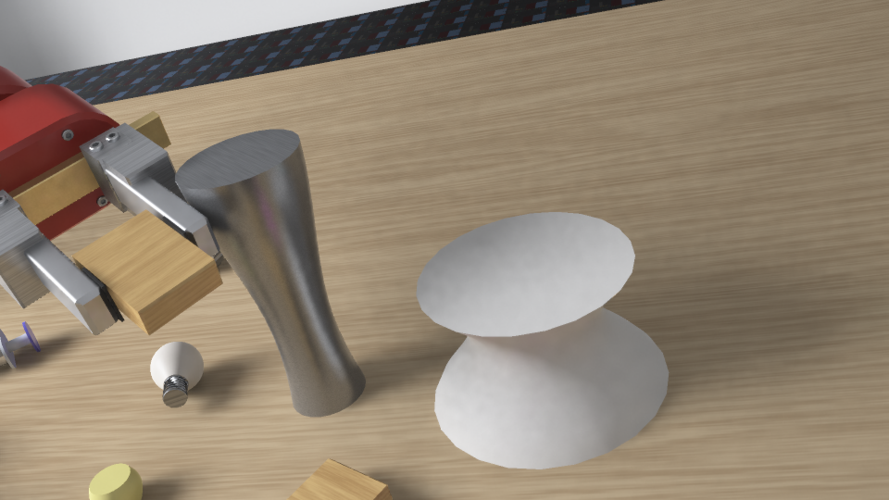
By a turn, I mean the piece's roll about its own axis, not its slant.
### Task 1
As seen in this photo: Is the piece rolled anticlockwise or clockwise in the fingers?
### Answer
Clockwise
